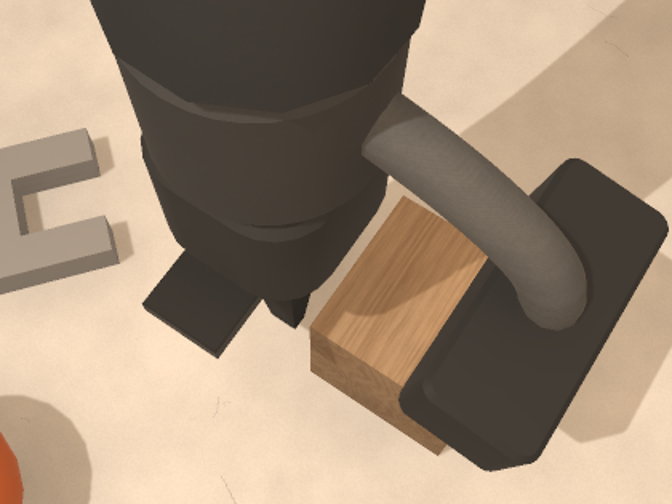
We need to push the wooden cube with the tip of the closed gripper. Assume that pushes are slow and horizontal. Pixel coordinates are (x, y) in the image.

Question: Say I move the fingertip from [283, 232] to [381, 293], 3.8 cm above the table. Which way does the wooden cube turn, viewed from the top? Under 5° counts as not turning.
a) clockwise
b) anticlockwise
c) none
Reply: c
